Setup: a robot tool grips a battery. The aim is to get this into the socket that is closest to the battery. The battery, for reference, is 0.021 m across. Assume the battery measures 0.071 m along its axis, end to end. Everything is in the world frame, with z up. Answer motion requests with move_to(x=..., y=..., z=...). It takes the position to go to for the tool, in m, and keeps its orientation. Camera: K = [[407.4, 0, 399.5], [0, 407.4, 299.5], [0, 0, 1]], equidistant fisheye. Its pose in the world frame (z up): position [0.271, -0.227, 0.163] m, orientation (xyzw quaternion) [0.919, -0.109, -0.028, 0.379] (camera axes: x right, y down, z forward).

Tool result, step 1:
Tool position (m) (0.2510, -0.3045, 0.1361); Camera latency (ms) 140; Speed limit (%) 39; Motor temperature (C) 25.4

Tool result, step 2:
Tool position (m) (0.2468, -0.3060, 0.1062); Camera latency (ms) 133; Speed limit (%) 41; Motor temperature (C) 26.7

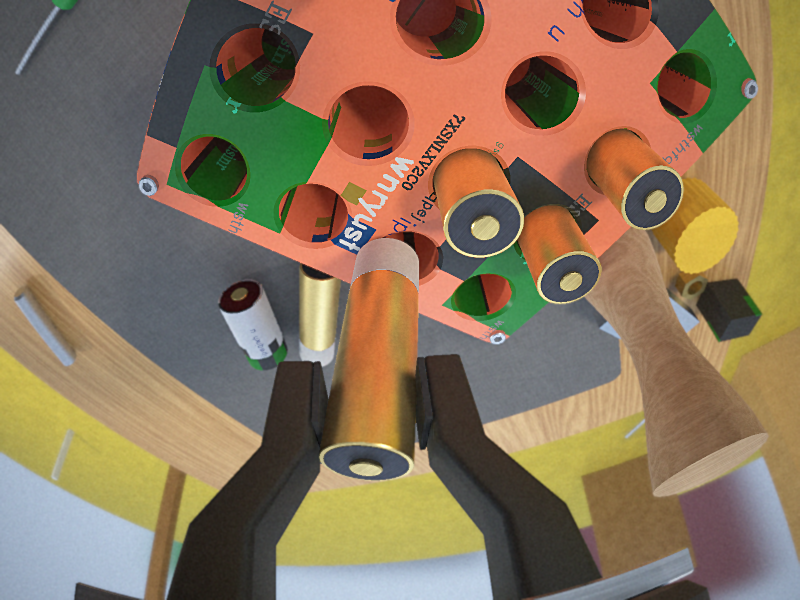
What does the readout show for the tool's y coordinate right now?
-0.3060 m

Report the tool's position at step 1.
(0.2510, -0.3045, 0.1361)

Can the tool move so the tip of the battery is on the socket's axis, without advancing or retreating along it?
move_to(x=0.2528, y=-0.3080, z=0.1062)

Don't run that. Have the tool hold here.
move_to(x=0.2468, y=-0.3060, z=0.1062)
